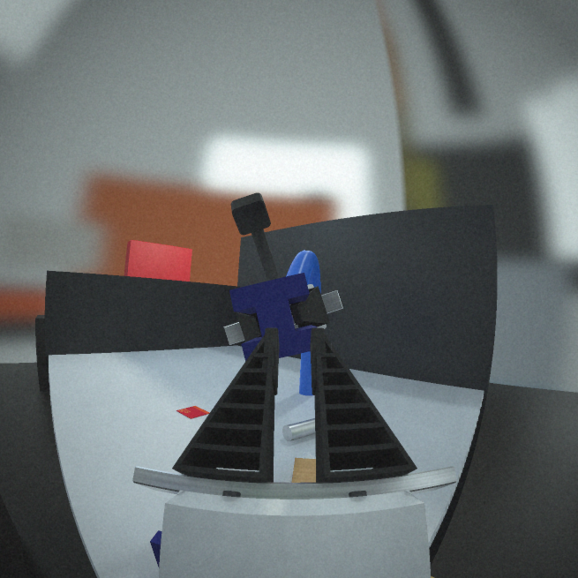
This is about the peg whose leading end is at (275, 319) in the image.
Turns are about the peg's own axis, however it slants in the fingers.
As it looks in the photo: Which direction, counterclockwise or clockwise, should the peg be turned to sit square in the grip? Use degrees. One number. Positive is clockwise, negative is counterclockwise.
-5

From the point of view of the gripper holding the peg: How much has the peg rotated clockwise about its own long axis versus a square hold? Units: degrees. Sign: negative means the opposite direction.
-5

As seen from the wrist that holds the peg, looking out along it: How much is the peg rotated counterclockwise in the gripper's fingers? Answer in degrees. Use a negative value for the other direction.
5

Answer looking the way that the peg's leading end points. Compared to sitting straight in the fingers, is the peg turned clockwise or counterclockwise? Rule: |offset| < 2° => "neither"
counterclockwise
